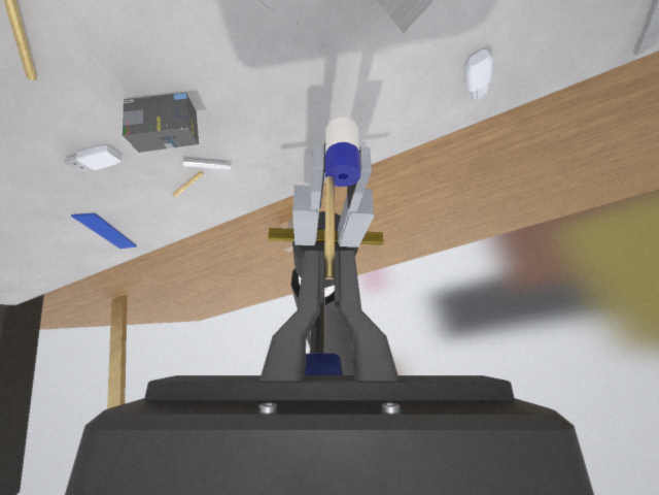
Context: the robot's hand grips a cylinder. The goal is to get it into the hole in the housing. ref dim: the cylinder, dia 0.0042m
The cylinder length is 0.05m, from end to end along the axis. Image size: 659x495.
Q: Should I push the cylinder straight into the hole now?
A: No. Shift the cylinder 6.3 mm right and 1.0 mm closer to the camera. Then slide it straight in.

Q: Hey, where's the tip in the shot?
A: (330, 178)

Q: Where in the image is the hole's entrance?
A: (343, 176)

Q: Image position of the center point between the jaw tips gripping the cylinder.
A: (329, 255)

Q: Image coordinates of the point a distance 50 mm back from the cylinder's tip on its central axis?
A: (329, 278)

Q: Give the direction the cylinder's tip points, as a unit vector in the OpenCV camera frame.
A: [0.01, -0.93, 0.37]

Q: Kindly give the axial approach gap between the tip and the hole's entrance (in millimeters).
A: 0.2 mm

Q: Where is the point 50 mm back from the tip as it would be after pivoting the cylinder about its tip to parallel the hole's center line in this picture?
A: (330, 278)

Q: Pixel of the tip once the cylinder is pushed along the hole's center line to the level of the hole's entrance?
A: (330, 178)

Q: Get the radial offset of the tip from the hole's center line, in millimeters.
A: 6.4 mm
